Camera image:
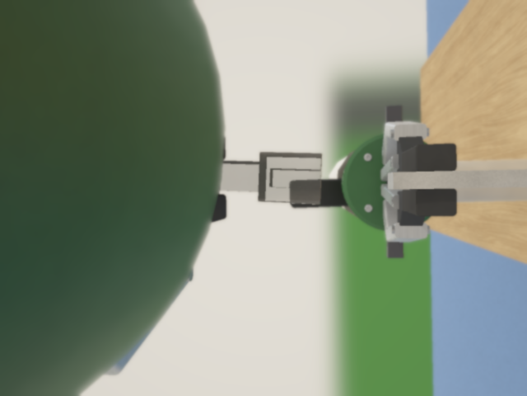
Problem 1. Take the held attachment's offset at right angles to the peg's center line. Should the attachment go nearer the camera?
No
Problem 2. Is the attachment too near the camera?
Yes
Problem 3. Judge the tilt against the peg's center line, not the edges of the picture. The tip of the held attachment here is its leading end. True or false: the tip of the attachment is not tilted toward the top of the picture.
True
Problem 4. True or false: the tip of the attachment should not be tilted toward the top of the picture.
False
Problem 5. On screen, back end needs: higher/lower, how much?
Lower, 3°
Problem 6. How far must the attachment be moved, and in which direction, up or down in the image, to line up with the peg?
1.0 mm down
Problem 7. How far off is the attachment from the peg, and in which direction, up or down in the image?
1.0 mm up
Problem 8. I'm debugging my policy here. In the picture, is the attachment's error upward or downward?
Upward
